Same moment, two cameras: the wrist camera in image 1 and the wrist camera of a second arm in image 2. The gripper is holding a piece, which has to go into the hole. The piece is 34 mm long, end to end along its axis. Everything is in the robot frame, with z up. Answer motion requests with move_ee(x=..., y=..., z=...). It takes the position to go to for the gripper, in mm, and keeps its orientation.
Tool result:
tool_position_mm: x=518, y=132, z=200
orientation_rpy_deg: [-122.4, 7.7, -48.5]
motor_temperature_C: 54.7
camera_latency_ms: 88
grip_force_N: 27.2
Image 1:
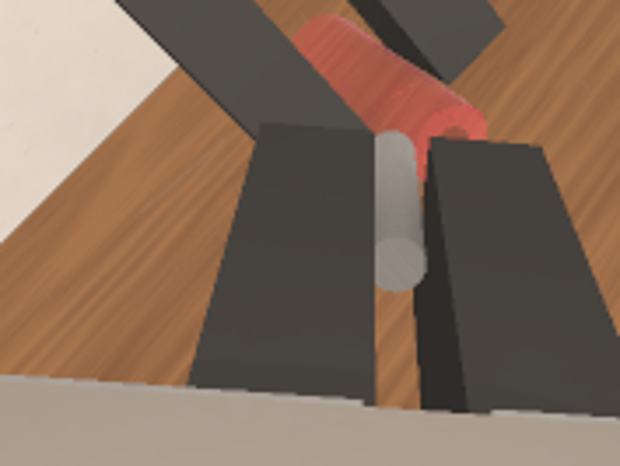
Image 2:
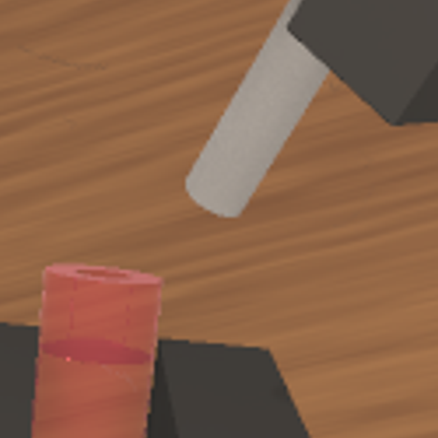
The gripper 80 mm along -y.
move_ee(x=518, y=52, z=200)
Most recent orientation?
[-122.4, 7.7, -48.5]
